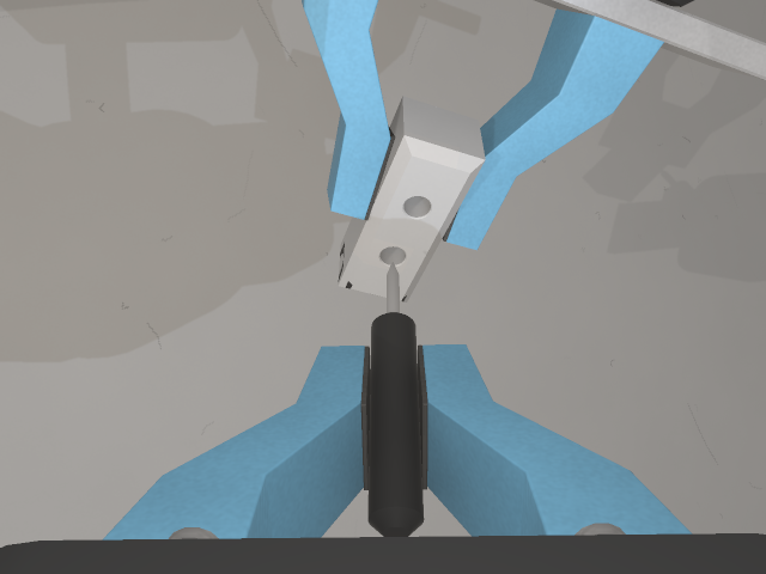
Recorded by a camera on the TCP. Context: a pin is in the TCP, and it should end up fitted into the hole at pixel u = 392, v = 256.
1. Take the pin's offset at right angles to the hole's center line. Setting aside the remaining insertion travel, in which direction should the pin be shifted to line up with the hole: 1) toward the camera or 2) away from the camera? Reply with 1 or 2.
2
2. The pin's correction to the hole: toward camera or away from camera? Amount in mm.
Away from camera, 7.2 mm.
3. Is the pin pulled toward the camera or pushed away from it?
pulled
